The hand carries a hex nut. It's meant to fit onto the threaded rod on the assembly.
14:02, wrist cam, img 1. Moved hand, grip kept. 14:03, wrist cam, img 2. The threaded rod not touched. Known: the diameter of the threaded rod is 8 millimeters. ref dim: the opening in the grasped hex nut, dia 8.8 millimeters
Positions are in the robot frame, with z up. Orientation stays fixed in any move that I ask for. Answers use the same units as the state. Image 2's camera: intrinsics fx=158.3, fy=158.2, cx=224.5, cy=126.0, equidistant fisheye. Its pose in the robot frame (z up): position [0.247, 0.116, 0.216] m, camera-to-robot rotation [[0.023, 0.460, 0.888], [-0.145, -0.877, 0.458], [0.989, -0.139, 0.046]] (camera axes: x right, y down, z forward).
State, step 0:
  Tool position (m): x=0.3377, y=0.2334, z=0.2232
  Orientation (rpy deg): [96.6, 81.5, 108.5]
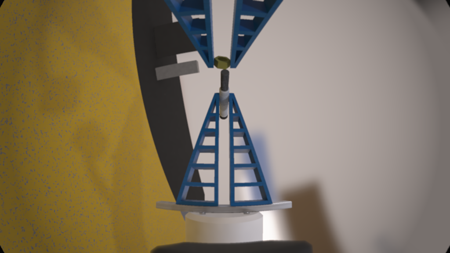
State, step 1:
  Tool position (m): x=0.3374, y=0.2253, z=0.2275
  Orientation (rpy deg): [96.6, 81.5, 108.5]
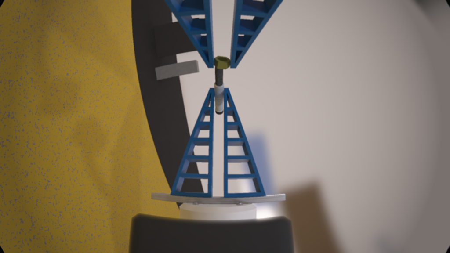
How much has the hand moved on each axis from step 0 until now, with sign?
x=-0.0003, y=-0.0081, z=0.0043
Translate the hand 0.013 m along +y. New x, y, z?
x=0.3374, y=0.2383, z=0.2275
